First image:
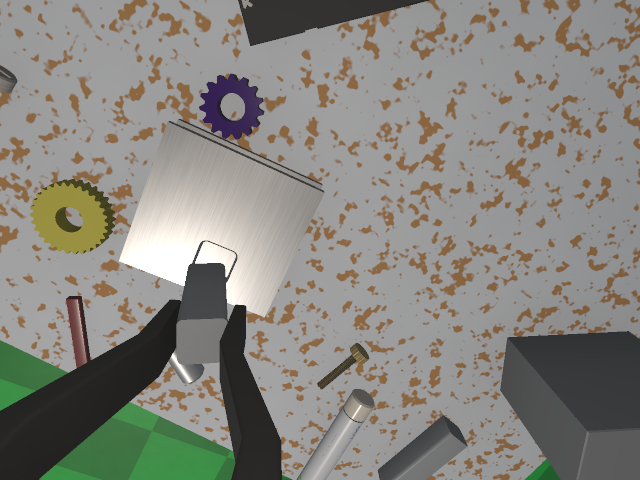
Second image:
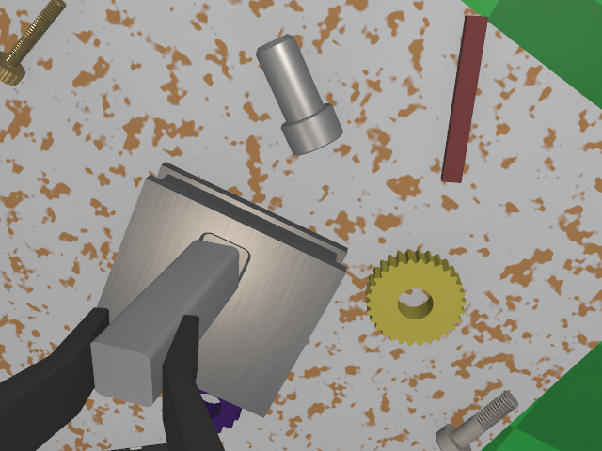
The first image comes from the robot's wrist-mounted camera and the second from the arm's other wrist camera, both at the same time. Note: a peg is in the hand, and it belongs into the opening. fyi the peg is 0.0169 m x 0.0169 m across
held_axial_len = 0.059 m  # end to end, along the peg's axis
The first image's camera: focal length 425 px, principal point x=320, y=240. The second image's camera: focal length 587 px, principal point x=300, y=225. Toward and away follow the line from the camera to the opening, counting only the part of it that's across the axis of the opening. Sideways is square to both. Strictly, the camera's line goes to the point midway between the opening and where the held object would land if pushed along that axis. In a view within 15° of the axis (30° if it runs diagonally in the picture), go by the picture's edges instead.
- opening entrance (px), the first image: x=214, y=262
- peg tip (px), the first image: x=206, y=280
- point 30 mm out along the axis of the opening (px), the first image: x=200, y=289
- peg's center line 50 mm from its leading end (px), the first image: x=203, y=329
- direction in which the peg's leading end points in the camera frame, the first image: [-0.23, -0.27, 0.94]
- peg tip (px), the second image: x=215, y=265
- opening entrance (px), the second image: x=218, y=263
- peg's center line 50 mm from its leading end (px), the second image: x=140, y=352
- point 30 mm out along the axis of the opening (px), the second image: x=196, y=303
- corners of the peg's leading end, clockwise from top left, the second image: x=192, y=238, x=239, y=247, x=238, y=291, x=192, y=281
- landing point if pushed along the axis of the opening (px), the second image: x=222, y=252
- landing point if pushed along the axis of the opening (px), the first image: x=211, y=271
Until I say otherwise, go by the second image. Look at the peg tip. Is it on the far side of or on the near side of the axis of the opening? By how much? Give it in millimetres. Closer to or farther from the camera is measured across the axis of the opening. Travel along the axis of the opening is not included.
near side, 4.7 mm
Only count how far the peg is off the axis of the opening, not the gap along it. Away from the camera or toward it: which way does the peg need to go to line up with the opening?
away
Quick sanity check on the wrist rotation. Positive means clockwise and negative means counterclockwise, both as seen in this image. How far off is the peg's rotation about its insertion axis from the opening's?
-21°
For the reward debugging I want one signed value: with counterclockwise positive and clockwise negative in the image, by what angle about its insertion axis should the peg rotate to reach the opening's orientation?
-21°
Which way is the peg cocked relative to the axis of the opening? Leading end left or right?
right
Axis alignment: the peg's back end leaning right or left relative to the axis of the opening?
left
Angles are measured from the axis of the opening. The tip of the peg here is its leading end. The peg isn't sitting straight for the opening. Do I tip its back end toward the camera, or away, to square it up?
Toward
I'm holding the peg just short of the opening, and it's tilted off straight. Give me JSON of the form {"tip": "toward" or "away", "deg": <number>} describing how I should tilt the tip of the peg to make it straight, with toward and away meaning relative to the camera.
{"tip": "away", "deg": 8}
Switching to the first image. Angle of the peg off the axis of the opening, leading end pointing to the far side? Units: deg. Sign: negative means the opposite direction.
8
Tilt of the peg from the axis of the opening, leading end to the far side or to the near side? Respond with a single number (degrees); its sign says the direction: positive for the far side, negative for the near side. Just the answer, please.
8
